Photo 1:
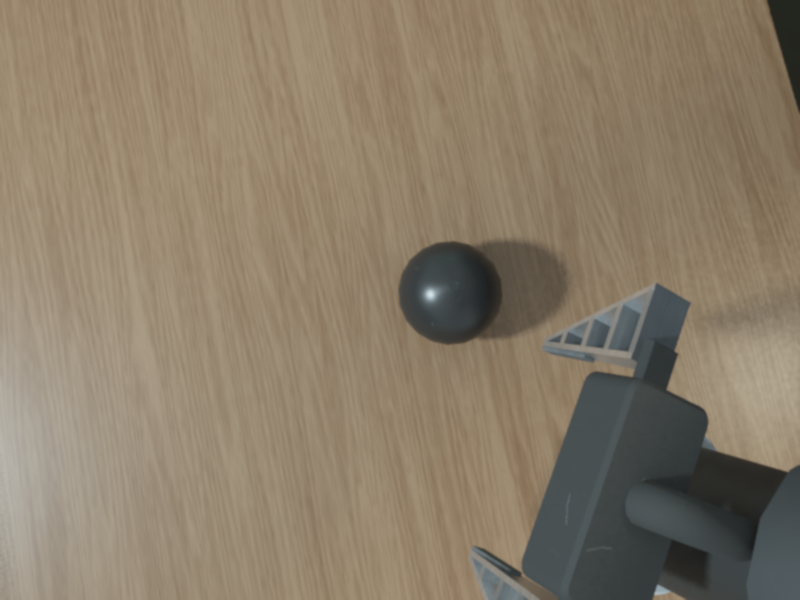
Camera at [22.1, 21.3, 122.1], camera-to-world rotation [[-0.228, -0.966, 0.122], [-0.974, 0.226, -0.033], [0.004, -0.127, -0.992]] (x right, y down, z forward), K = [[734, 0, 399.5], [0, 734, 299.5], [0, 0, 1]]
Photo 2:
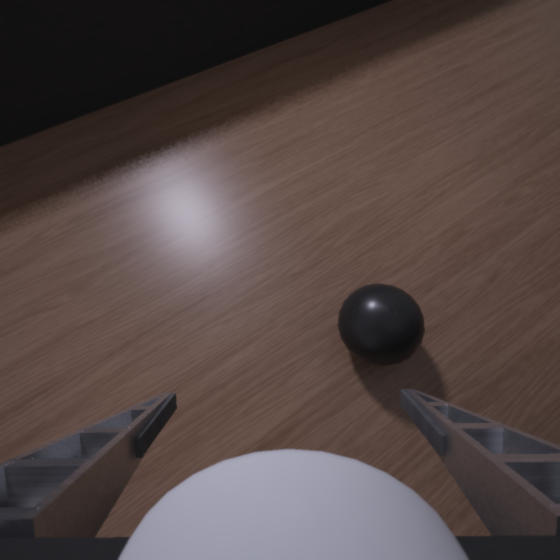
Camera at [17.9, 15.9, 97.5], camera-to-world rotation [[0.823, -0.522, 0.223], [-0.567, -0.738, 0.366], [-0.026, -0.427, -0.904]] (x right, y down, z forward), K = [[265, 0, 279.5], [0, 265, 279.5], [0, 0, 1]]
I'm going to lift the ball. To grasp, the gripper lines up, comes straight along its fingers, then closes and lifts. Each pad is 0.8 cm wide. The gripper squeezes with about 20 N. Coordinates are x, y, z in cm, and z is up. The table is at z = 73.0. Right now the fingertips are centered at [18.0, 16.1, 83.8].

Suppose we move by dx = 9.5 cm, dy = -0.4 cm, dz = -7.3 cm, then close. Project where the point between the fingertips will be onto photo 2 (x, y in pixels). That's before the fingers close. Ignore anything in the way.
[387, 330]

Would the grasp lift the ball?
Yes
